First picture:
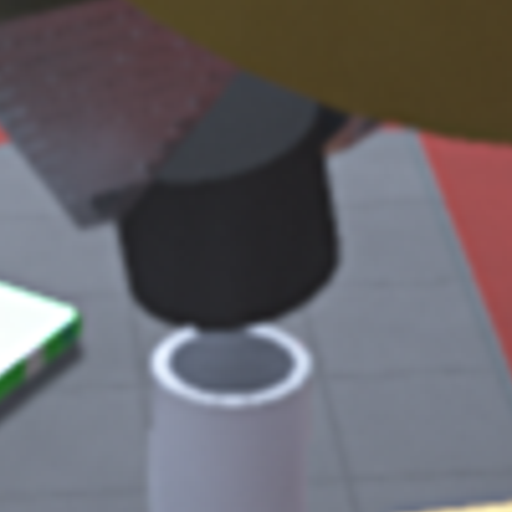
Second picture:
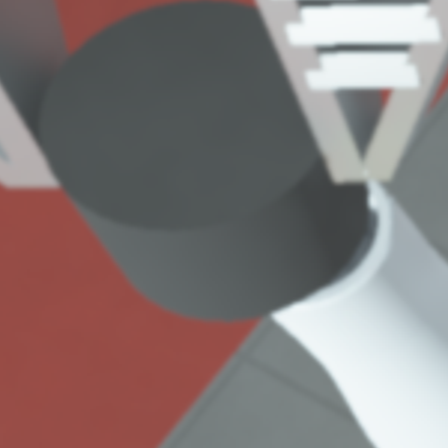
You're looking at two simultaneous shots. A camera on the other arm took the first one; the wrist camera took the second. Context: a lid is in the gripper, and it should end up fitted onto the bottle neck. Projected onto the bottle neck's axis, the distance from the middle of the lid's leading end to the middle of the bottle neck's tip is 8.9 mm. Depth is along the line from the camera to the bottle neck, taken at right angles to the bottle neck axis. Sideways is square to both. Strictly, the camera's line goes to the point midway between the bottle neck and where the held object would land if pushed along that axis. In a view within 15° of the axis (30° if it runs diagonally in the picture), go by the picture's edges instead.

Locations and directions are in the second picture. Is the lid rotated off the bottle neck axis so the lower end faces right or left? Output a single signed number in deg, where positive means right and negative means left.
-8.7
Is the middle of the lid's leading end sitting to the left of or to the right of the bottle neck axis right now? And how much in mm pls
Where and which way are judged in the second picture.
left, 2.9 mm
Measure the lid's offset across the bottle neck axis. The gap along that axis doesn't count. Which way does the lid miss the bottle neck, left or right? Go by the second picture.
left
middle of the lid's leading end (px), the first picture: (234, 265)
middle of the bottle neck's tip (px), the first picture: (231, 362)
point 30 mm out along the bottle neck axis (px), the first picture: (236, 77)
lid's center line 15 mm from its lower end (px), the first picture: (210, 136)
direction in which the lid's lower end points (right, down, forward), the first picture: [0.14, 0.87, 0.48]
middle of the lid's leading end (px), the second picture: (244, 213)
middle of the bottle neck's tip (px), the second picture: (311, 233)
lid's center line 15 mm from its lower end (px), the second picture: (199, 125)
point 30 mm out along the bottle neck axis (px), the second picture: (145, 57)
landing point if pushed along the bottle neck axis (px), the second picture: (287, 256)
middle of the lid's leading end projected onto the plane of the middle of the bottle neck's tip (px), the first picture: (233, 346)
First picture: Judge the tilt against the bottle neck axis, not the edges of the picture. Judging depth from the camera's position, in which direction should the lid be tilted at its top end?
Away from the camera's position
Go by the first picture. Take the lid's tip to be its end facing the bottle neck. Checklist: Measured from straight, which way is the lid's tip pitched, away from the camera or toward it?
The tip is pitched 7.6° away from the camera.
